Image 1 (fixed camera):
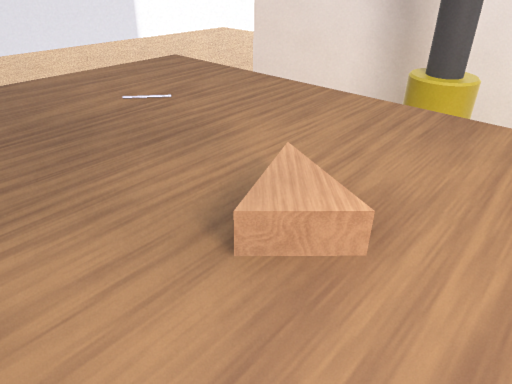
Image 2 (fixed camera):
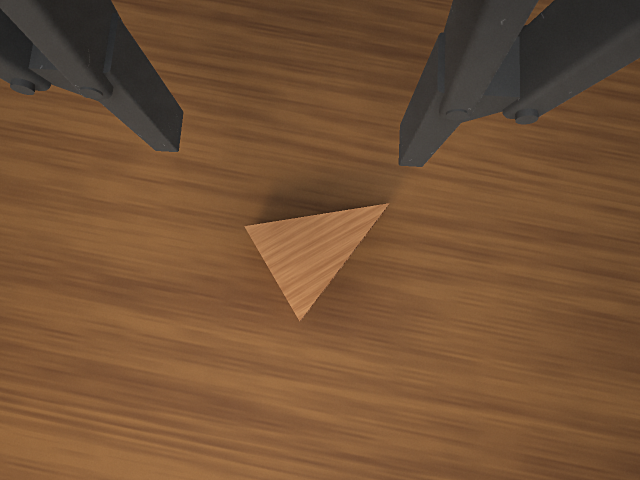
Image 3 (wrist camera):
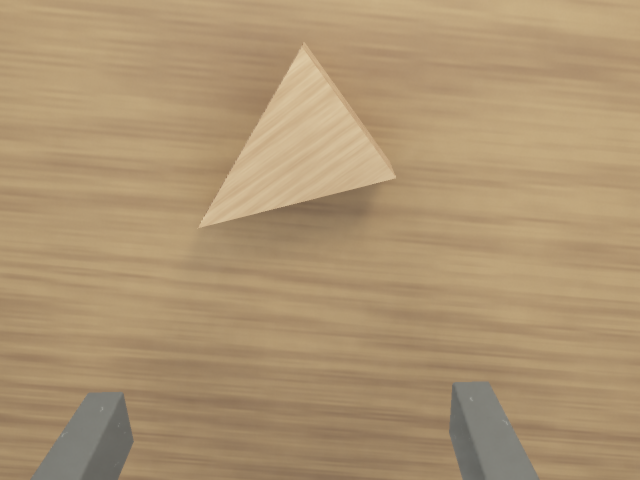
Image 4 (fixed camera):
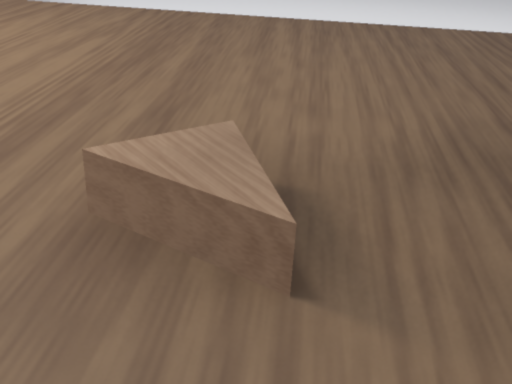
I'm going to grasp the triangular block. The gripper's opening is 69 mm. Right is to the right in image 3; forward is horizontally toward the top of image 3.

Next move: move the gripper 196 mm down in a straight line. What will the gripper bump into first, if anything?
The triangular block
